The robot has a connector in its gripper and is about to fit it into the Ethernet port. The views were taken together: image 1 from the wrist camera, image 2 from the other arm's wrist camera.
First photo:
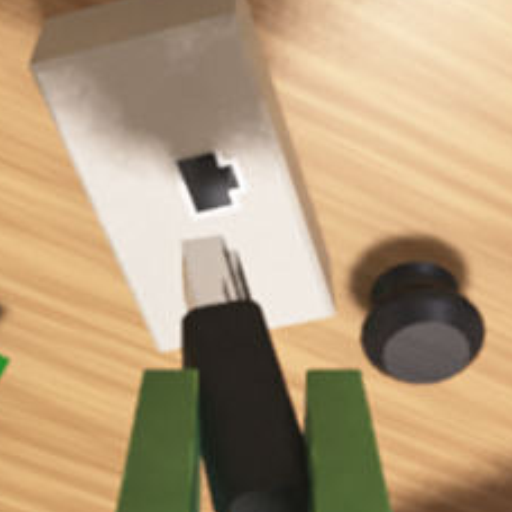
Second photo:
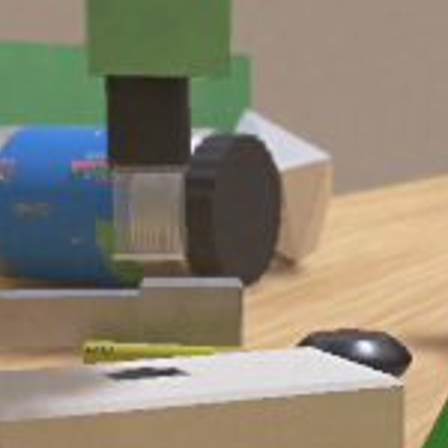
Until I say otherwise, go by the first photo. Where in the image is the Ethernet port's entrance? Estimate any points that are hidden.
(205, 183)

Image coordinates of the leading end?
(202, 264)

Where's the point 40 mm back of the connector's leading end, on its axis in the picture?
(260, 484)

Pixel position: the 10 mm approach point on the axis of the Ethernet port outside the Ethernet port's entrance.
(202, 220)

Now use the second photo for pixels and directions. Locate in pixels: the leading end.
(150, 257)

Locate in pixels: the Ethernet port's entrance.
(147, 374)

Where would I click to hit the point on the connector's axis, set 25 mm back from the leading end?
(147, 109)

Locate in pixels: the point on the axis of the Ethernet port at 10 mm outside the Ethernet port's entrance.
(146, 315)

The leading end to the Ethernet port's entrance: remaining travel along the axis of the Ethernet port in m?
0.0197 m

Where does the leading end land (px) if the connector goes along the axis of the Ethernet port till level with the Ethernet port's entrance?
(152, 373)

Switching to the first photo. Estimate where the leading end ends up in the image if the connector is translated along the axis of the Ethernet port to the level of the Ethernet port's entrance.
(206, 187)

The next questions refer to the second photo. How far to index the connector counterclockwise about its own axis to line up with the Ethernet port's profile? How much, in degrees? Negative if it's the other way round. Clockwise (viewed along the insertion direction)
16

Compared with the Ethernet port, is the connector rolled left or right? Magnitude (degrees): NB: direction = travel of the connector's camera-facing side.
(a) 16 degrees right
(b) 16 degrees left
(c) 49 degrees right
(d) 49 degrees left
b

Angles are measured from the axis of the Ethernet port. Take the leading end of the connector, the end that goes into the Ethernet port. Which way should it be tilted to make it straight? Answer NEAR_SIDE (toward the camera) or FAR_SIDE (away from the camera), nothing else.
FAR_SIDE

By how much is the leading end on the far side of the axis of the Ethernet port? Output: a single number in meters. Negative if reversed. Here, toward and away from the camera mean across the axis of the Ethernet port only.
0.0003
